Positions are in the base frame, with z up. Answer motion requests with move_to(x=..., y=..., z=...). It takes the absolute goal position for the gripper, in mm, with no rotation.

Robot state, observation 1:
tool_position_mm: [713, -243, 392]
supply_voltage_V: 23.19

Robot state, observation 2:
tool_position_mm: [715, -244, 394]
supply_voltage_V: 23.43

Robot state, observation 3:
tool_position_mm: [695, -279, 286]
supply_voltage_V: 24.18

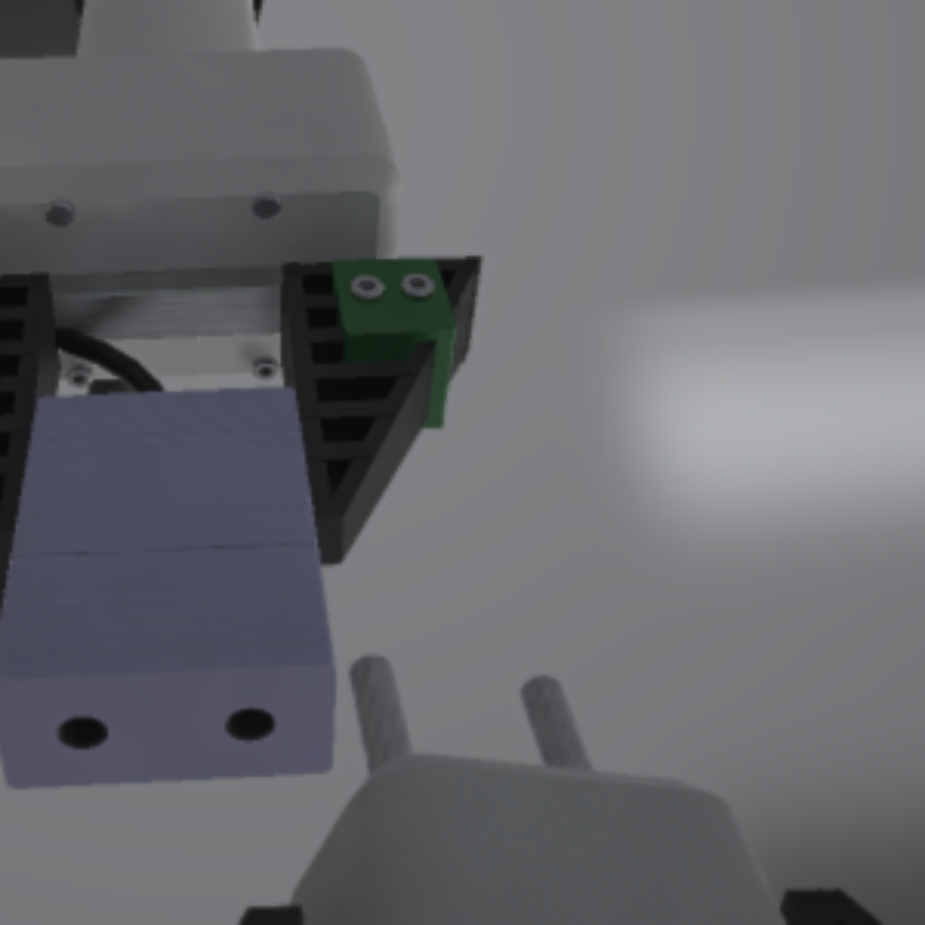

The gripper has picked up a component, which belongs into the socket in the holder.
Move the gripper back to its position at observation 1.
move_to(x=713, y=-243, z=392)

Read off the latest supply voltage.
24.18 V
